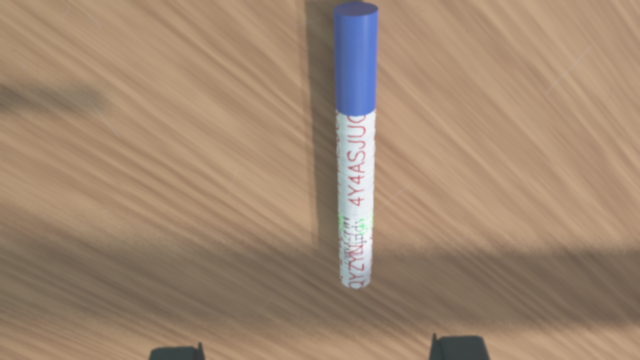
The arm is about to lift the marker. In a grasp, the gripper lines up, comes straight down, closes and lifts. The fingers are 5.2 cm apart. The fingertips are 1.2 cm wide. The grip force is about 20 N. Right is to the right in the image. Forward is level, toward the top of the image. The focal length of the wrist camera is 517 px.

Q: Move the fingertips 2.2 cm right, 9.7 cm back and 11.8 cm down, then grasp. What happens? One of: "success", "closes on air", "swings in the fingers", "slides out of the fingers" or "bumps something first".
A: success

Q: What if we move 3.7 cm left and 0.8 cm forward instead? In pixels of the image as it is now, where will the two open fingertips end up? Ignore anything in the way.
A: (29, 342) and (267, 333)

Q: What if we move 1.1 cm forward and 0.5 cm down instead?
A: (202, 307) and (431, 299)

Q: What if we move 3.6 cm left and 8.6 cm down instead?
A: (141, 154) and (284, 149)

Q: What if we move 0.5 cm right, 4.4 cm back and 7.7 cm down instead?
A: (260, 257) and (389, 253)

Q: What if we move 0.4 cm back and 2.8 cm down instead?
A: (222, 278) and (407, 272)
